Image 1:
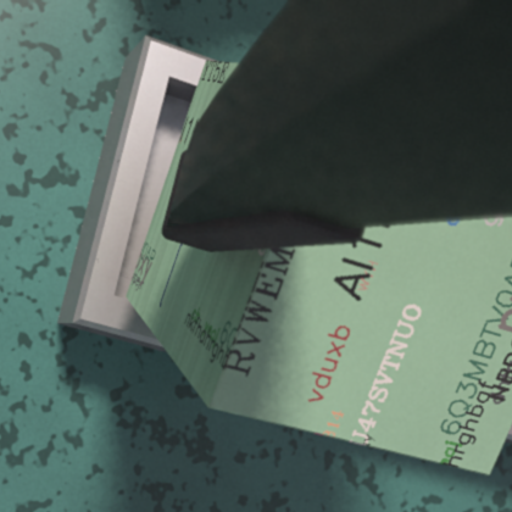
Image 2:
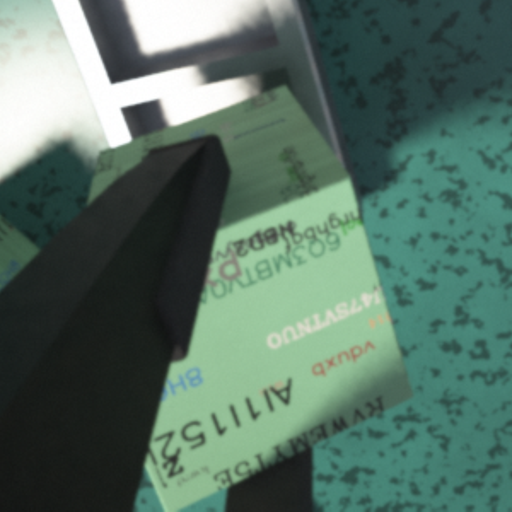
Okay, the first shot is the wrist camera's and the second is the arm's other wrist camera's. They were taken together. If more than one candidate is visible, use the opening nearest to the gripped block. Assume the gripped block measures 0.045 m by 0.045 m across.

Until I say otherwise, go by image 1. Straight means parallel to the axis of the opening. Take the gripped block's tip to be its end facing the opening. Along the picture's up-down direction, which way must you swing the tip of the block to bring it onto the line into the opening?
Downward
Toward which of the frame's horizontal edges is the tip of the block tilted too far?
Toward the top edge
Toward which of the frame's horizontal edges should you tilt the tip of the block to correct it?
Toward the bottom edge
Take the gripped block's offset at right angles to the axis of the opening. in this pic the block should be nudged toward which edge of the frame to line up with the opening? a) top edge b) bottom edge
a
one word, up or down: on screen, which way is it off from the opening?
down
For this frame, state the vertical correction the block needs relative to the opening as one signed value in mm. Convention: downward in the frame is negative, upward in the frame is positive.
+1.4 mm
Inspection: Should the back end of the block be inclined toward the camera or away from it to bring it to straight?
The back end should be inclined 8.5° away from the camera.
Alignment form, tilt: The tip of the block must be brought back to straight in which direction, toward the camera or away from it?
The tip must be brought back 8.5° toward the camera.
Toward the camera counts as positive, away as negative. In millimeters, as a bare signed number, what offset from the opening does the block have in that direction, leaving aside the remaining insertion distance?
1.8
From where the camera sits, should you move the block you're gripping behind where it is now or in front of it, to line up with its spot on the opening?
Behind
